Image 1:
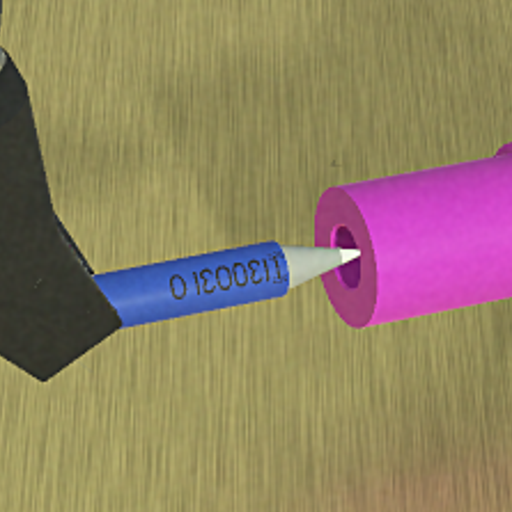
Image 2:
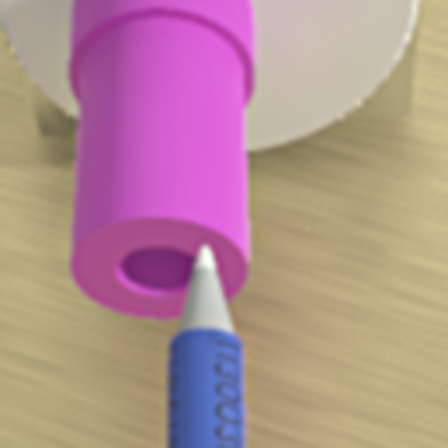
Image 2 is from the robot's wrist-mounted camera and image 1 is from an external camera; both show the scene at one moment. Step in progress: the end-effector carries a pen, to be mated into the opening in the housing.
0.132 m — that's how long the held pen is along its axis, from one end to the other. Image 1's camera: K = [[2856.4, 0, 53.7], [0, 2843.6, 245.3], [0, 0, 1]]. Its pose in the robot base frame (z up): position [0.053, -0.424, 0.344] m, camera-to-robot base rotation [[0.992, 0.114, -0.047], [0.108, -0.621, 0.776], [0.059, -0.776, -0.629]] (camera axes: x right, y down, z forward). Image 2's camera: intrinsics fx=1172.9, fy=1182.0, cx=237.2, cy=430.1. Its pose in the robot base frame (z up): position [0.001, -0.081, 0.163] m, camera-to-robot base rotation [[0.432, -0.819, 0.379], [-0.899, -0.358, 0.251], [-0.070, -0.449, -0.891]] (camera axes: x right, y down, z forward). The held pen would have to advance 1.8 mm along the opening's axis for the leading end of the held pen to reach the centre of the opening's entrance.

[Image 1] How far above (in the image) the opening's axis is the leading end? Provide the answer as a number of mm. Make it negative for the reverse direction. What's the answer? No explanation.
0.4
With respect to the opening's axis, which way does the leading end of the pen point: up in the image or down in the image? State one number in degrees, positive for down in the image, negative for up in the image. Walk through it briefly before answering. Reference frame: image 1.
Leading end at (358, 252)
30 mm back along its center line: (202, 283)
If it were straight, that would be at (202, 283)
The difference has a component of 0.0 px down in the image
At about 5.73 px/mm, that's 0.0 / 5.73 = 0.0 mm
Its rear end leans asin(0.0 / 30) = 0° that way
So: 0
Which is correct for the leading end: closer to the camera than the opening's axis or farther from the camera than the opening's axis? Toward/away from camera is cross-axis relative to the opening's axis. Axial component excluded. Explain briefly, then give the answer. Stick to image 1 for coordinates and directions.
Image 1: leading end at (358, 252), opening at (345, 257)
Image 2: leading end at (204, 249), opening at (159, 271)
Let g be the gap along the axis, d the offset away from image 1's camera, and s the offset downward in image 1
s ≈ -0.4 mm
In image 1 it looks -2.5 mm out along the axis: 0.92 g + 0.4 d = -2.5
In image 2 it looks 6.3 mm across the axis (right is positive): -0.63 d + 0.77 s = 6.3
Solving: g = 1.8 mm, d = -10.5 mm
So: Closer
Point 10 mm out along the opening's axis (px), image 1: (294, 267)
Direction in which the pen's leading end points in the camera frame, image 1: [0.94, -0.18, 0.31]
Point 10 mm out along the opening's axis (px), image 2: (158, 330)
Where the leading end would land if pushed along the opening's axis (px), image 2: (204, 238)
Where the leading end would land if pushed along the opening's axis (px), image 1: (367, 250)
